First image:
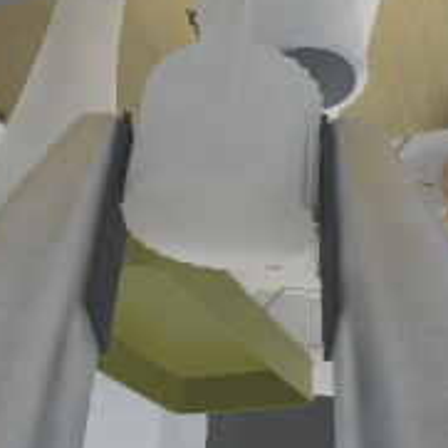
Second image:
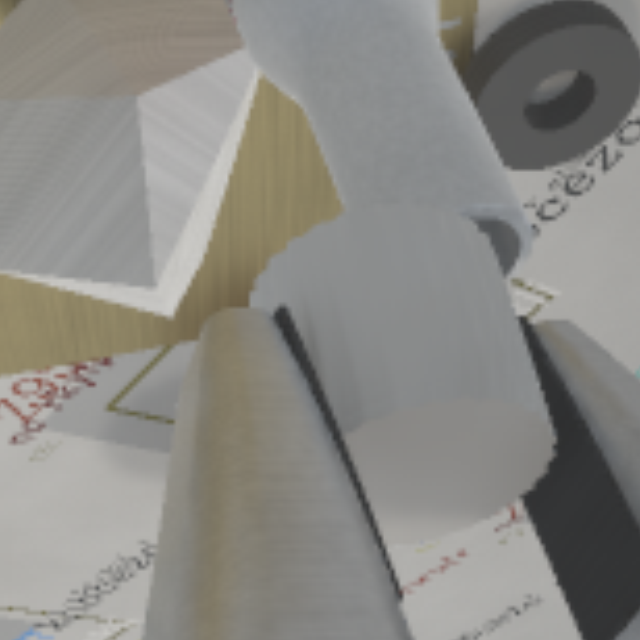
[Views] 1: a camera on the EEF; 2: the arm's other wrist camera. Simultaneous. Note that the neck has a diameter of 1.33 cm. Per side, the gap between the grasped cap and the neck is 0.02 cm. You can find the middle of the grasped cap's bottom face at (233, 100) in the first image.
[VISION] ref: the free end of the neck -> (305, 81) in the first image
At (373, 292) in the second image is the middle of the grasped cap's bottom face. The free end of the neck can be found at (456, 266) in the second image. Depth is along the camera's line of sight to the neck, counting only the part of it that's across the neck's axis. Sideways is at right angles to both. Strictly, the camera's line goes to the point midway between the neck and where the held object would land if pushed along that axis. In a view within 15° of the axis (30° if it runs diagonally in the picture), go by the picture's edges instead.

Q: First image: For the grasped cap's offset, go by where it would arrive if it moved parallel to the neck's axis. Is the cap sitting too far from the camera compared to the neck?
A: Yes
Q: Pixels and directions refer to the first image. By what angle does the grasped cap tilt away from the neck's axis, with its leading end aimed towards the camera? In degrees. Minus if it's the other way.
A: 0
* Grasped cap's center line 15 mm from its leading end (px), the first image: (218, 222)
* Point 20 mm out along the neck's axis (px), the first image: (310, 247)
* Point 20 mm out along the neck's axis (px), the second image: (542, 505)
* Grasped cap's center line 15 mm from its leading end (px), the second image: (420, 474)
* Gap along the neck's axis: 2.0 mm
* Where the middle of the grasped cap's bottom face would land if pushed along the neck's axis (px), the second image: (365, 270)
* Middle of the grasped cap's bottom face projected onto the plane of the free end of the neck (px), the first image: (234, 86)
